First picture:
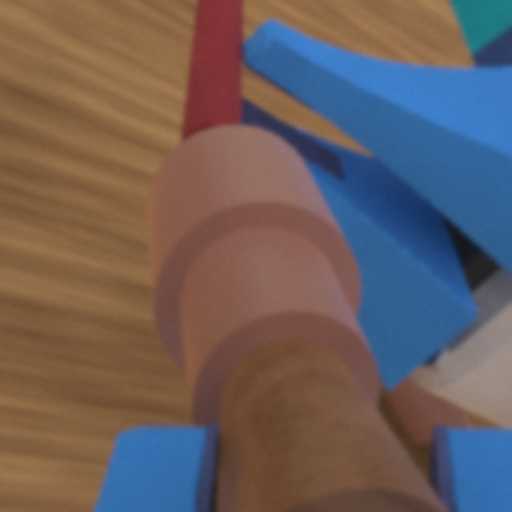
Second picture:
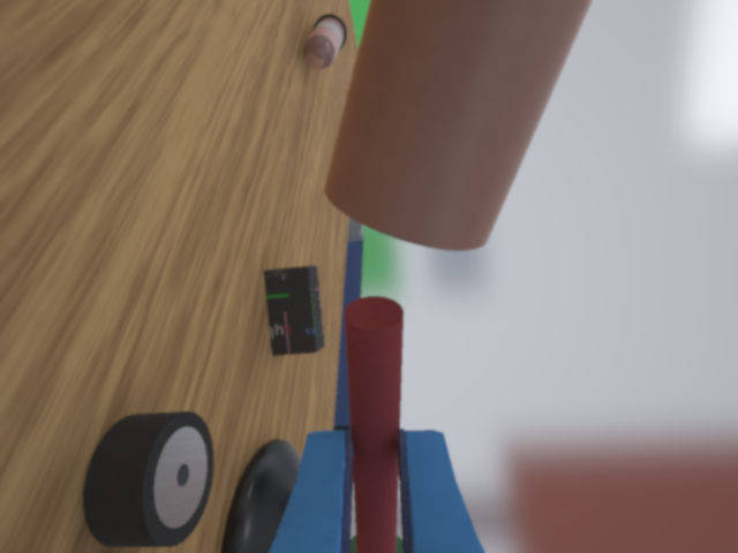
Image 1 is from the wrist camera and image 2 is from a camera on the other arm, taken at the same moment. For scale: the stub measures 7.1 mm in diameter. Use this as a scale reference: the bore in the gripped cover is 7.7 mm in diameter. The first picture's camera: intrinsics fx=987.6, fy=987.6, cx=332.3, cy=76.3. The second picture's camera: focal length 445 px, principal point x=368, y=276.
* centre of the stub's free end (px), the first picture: x=210, y=149
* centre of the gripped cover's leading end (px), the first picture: x=231, y=203
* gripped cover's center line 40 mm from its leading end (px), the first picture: x=292, y=417
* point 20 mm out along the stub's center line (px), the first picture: x=202, y=261
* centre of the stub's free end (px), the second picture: x=374, y=312
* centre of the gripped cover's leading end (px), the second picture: x=405, y=212
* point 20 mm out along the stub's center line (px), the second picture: x=372, y=144
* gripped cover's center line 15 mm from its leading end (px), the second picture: x=458, y=57
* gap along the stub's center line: 13.2 mm
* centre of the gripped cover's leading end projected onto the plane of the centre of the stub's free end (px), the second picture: x=402, y=316
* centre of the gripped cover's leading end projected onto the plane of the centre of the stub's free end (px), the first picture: x=234, y=135

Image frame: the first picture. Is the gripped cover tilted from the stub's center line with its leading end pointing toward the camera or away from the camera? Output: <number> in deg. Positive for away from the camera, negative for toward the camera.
16

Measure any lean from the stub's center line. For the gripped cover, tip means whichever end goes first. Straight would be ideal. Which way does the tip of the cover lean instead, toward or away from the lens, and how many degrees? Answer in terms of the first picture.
Away from the lens, 16°

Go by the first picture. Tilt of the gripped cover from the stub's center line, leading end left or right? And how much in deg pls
left, 6 deg

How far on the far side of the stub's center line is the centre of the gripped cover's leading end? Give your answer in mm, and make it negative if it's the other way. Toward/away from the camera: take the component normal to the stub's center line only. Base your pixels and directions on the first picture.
-2.2

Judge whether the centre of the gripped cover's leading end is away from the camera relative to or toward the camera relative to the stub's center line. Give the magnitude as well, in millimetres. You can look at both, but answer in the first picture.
toward, 2.2 mm
